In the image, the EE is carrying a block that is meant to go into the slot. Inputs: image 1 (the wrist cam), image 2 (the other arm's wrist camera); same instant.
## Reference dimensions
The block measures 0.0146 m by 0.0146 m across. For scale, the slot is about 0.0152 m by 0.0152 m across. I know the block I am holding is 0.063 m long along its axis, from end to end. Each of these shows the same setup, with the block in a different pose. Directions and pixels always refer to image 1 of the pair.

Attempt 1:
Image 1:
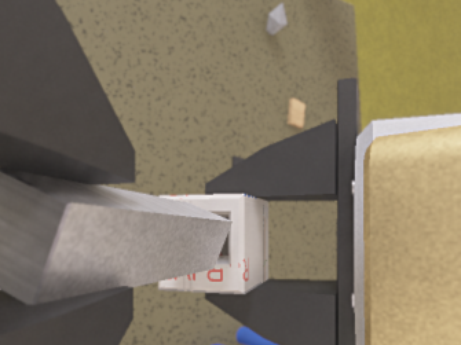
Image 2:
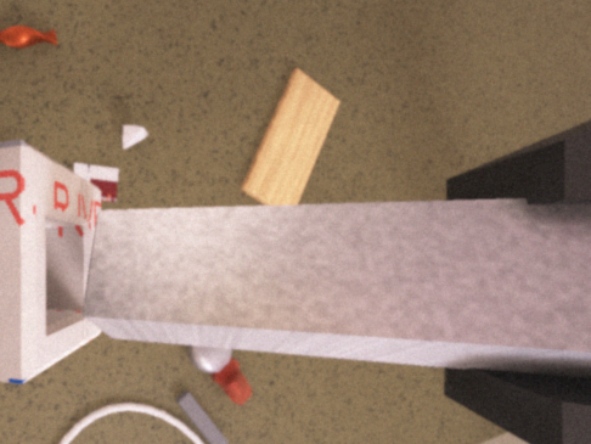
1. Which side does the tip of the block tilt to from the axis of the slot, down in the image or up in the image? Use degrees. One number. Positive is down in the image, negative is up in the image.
1

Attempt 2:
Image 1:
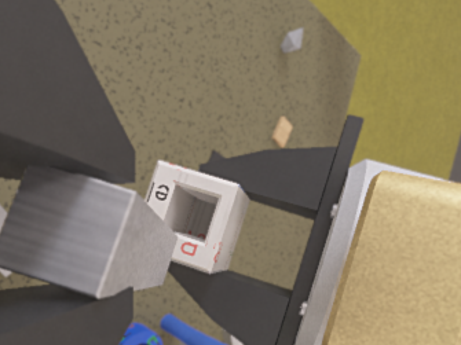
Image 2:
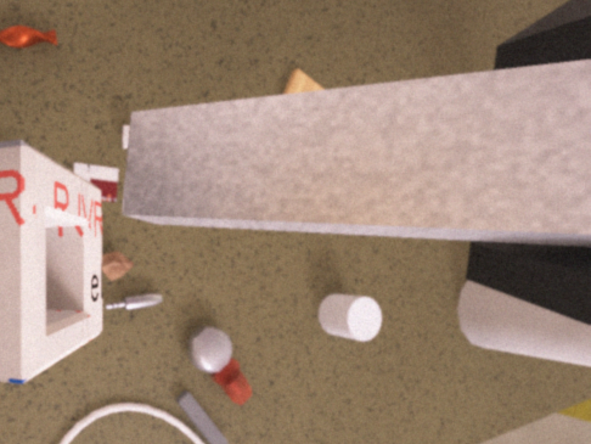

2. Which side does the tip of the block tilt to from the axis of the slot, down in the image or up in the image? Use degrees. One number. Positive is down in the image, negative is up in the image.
5
